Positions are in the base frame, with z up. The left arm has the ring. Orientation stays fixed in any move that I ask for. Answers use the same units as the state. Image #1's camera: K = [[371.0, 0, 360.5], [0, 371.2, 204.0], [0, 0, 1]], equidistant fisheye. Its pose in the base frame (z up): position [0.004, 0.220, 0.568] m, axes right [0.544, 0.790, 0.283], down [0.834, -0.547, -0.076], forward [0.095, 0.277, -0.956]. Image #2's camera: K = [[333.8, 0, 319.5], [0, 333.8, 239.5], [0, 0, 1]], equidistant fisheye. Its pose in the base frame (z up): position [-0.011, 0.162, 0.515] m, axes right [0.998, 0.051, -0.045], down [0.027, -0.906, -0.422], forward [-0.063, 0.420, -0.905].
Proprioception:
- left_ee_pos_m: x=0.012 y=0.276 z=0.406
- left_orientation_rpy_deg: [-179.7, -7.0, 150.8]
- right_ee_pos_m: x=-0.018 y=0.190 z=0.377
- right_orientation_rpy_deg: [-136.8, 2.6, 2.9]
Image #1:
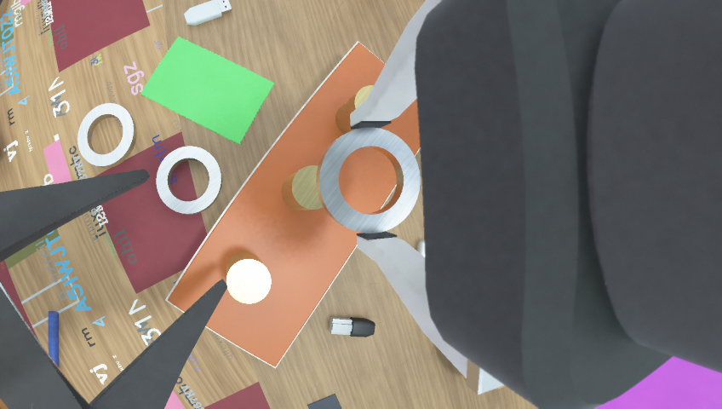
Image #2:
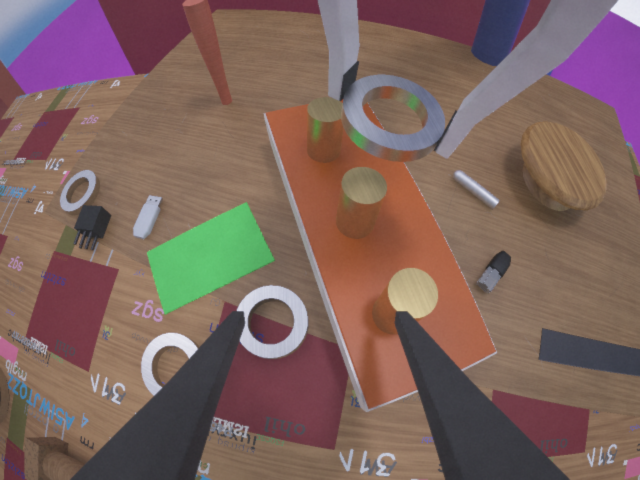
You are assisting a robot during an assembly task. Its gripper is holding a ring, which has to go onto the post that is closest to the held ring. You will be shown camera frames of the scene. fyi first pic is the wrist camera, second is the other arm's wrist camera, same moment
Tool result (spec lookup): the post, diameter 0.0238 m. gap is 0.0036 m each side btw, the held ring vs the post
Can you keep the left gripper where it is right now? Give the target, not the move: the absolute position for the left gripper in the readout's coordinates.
x=0.012 y=0.276 z=0.406
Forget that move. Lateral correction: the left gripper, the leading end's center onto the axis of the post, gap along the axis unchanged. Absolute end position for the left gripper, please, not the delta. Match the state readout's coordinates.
x=0.003 y=0.260 z=0.407
